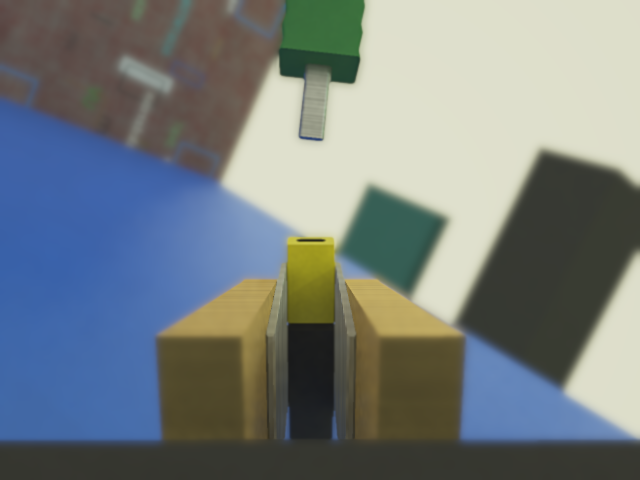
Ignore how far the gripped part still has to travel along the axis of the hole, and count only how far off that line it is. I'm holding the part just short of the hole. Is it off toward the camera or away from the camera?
It's off toward the camera.
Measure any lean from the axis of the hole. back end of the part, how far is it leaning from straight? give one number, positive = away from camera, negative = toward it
+29°
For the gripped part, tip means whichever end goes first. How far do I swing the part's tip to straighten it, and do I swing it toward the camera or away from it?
29°, away from the camera
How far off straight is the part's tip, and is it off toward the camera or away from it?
29°, toward the camera
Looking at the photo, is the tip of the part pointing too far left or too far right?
It's pointing too far left.
